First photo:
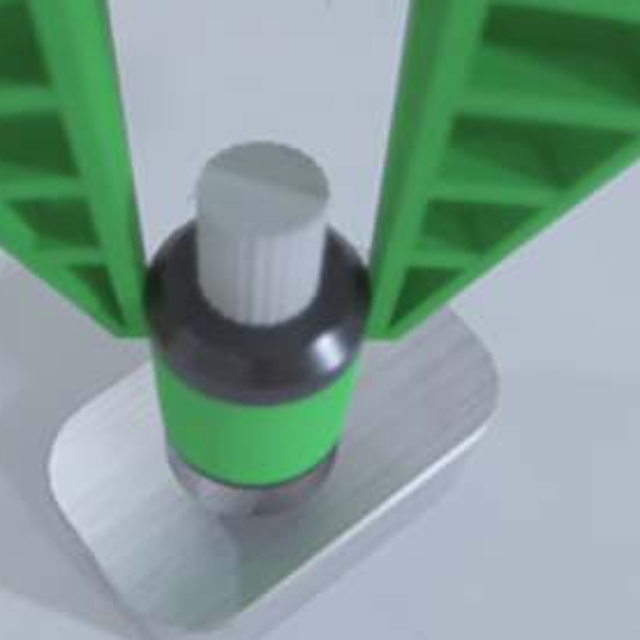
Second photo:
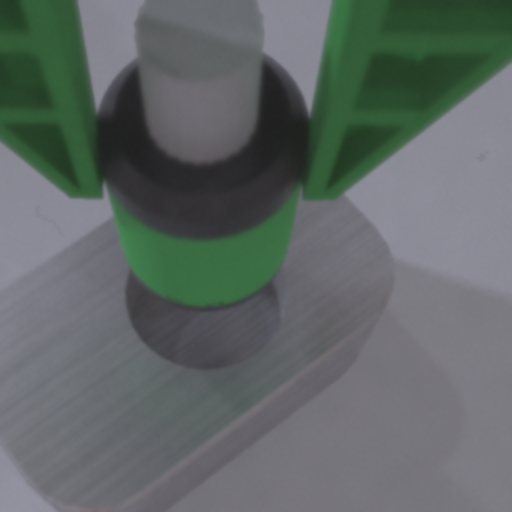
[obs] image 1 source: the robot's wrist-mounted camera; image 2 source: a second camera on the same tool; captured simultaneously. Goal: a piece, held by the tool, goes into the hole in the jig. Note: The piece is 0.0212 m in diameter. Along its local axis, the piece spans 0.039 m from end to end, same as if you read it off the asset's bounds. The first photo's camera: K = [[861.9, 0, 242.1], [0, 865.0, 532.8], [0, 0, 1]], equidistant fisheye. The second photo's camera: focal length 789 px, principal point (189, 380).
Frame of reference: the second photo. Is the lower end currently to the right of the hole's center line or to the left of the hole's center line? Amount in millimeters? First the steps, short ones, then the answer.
Lower end at (205, 240), hole at (205, 292)
Gap along the axis ≈ 11.2 mm
Pushed straight in, it lands at (204, 277)
Its miss has a component of 1.3 px to the left
Scale that way ≈ 7.04 px/mm
Offset = 1.3 / 7.04 = 0.2 mm
Final answer: left, 0.2 mm
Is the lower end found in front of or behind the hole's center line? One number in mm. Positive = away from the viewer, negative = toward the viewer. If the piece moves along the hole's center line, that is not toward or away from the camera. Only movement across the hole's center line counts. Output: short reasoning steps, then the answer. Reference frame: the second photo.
The second photo: lower end at (205, 240), hole at (205, 292)
The first photo: lower end at (252, 413), hole at (251, 434)
Let g be the gap along the axis, d the offset away from the second photo's camera, and s the offset to the right in the second photo
s ≈ -0.2 mm
In the second photo it looks 6.7 mm out along the axis: 0.41 g + 0.91 d = 6.7
In the first photo it looks 2.5 mm out along the axis: 0.41 g - 0.91 d + 0.02 s = 2.5
Solving: g = 11.2 mm, d = 2.3 mm
Final answer: 2.3
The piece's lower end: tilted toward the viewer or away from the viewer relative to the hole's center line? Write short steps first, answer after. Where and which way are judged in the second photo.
Lower end at (205, 240)
30 mm back along its center line: (201, 96)
If it were straight, that would be at (208, 88)
The difference has a component of 8.0 px toward the viewer
At about 9.09 px/mm, that's 8.0 / 9.09 = 0.9 mm
Its tail end leans asin(0.9 / 30) = 2° that way, so its lower end points away from the viewer
Final answer: away
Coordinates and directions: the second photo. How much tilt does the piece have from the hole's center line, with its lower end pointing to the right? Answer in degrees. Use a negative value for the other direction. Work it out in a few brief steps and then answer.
Lower end at (205, 240)
30 mm back along its center line: (201, 96)
If it were straight, that would be at (208, 88)
The difference has a component of 7.1 px to the left
At about 10.79 px/mm, that's 7.1 / 10.79 = 0.7 mm
Its tail end leans asin(0.7 / 30) = 1° that way, so its lower end points to the right
Final answer: 1
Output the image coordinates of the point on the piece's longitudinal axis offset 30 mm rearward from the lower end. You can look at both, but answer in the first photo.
(259, 256)
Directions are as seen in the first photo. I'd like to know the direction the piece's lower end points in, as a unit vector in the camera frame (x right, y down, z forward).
[-0.01, 0.33, 0.94]
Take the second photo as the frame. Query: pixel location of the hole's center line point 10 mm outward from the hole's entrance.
(206, 261)
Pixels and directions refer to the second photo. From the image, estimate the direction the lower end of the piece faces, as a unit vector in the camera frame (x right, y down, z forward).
[0.03, 0.27, 0.96]
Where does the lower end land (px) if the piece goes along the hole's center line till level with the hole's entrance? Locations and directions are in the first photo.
(252, 450)
